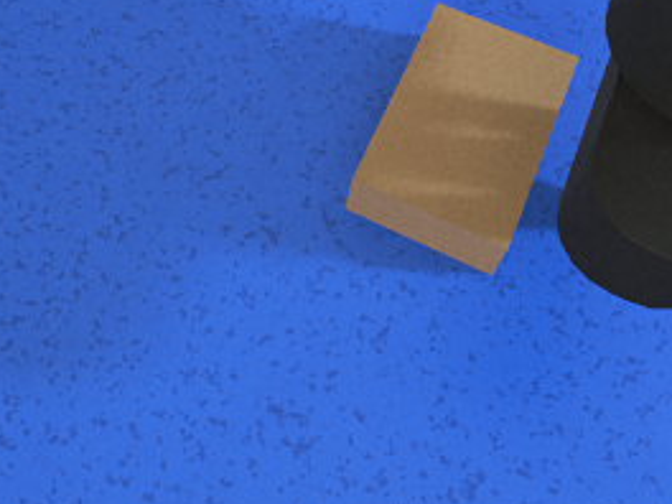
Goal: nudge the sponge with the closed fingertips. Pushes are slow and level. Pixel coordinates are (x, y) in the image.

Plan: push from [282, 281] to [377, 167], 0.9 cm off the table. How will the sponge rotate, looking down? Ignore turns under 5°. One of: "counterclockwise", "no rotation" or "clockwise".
clockwise
